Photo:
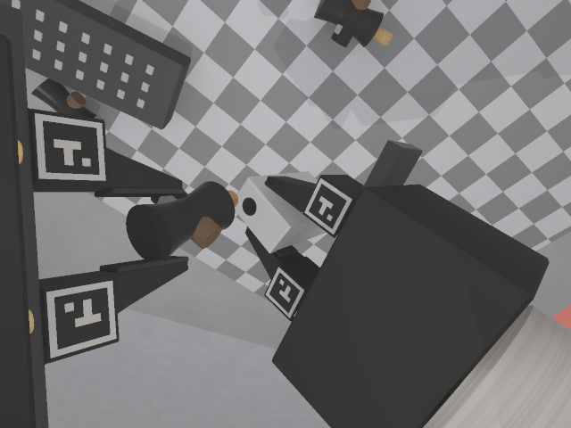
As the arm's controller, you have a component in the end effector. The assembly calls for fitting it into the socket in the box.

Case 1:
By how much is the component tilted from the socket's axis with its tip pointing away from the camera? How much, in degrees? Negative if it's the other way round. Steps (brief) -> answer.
If it were straight, the component would be seen about 44° from end-on
It's seen about 40° from end-on
Its back end leans 44 - 40 = 4° nearer to the camera, so its tip points further from the camera
Answer: 4
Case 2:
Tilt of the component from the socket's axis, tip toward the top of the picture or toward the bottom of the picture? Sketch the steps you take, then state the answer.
Tip at (231,198)
30 mm back along its center line: (176,222)
If it were straight, that would be at (168,208)
The difference has a component of 14.9 px toward the bottom of the picture
At about 3.03 px/mm, that's 14.9 / 3.03 = 4.9 mm
Its back end leans asin(4.9 / 30) = 9° that way, so its tip points toward the top of the picture
Answer: Up
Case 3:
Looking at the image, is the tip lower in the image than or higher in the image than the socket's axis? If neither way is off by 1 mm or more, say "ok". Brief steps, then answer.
Tip at (231,198), socket at (249,206)
Gap along the axis ≈ 10.1 mm
Pushed straight in, it lands at (248,196)
Its miss has a component of 10.6 px toward the top of the picture
Scale that way ≈ 2.39 px/mm
Offset = 10.6 / 2.39 = 4.4 mm
Answer: Higher
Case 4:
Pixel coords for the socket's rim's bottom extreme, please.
(251,215)
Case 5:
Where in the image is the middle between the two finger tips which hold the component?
(176,225)
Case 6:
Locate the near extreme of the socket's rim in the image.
(256,205)
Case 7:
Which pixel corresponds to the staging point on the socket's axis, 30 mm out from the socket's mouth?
(193,217)
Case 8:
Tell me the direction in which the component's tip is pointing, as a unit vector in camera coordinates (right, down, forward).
[0.48, -0.29, 0.83]
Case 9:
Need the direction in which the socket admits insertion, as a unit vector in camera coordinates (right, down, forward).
[0.58, -0.14, 0.80]
